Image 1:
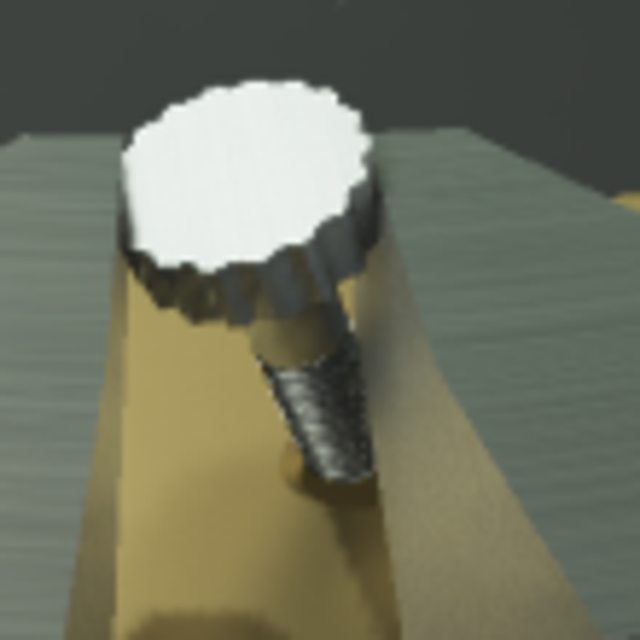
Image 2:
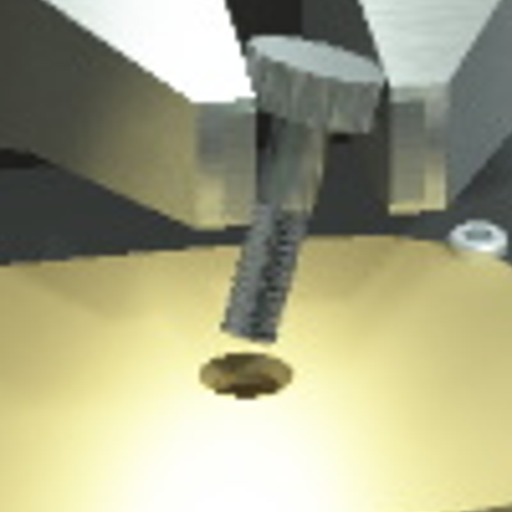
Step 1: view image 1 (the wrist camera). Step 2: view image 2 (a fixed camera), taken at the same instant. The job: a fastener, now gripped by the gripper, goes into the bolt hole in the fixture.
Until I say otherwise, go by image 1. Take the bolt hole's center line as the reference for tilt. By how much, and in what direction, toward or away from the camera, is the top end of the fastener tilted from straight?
13.3° toward the camera
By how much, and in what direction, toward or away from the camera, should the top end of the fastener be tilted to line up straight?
13.3° away from the camera
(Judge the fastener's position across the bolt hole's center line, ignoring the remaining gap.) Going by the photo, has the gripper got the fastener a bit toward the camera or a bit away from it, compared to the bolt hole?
A bit toward the camera, 2.1 mm.
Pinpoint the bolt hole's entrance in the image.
[350, 462]
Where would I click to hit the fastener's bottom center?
[349, 449]
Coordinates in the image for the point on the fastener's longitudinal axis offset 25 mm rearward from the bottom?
[251, 211]
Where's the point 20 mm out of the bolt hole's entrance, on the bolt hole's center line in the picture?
[368, 238]
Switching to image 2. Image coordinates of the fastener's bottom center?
[248, 334]
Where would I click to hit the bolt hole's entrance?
[246, 375]
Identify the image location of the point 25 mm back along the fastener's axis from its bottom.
[312, 93]
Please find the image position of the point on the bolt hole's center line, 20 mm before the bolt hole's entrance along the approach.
[247, 193]
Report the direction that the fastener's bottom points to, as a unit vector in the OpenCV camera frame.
[-0.23, 0.93, 0.28]
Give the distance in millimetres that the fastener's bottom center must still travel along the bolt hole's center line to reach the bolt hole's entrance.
3.4 mm
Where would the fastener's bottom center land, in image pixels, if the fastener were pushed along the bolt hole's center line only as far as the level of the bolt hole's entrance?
[247, 364]
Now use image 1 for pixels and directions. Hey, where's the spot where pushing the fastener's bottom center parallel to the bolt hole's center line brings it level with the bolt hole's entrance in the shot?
[346, 483]
